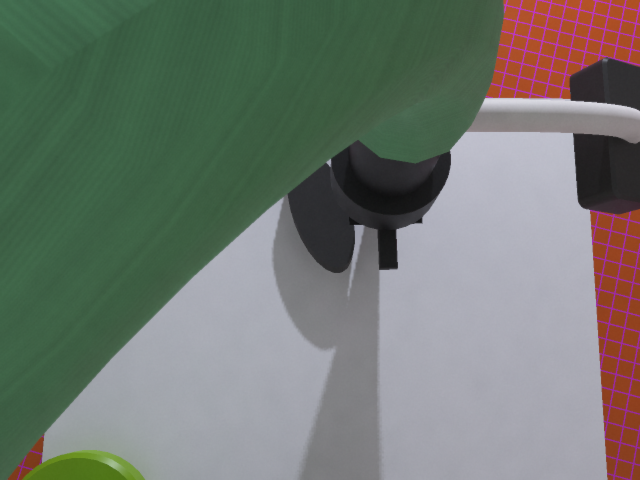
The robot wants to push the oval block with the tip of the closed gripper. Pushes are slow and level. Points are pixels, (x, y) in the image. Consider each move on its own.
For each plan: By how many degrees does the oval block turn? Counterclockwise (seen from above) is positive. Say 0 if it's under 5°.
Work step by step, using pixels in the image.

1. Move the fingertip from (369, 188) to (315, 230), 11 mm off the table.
Center of mass: (320, 211)
Looking along the push, its line passes 8 mm left of the center of mass.
Pushing on the left turns it clockwise.
Answer: -30

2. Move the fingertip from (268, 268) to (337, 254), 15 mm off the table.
Center of mass: (320, 211)
Looking along the push, its line passes 31 mm right of the center of mass.
Pushing on the right turns it counterclockwise.
Answer: 27

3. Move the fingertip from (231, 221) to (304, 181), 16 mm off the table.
Center of mass: (320, 211)
Looking along the push, its line passes 22 mm left of the center of mass.
Pushing on the left turns it clockwise.
Answer: -24

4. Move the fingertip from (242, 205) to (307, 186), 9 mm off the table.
Center of mass: (320, 211)
Looking along the push, its line passes 19 mm left of the center of mass.
Pushing on the left turns it clockwise.
Answer: -23

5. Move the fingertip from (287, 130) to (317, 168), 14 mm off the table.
Center of mass: (320, 211)
Looking along the push, its line passes 15 mm left of the center of mass.
Pushing on the left turns it clockwise.
Answer: -10
